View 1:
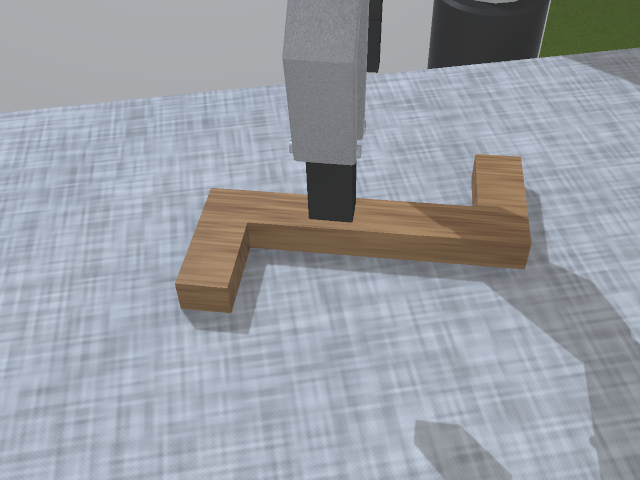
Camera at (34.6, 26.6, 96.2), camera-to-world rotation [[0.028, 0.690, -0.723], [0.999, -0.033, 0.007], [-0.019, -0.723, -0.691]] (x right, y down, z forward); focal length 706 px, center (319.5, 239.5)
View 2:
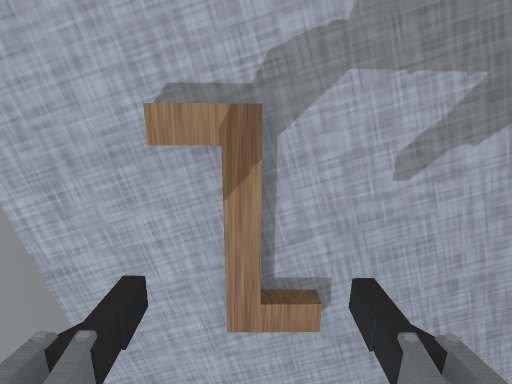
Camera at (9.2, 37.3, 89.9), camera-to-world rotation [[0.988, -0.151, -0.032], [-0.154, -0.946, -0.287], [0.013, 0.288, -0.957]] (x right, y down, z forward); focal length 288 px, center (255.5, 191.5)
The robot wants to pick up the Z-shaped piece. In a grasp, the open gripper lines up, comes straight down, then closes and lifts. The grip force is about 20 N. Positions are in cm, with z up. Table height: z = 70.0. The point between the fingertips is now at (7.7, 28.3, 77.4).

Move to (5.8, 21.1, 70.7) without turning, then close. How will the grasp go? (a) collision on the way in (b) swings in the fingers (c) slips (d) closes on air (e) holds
a

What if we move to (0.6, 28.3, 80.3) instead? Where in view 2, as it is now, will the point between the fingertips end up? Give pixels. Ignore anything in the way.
(82, 357)

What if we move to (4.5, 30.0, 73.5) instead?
(195, 237)

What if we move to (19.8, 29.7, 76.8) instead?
(486, 227)

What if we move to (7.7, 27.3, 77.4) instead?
(252, 308)
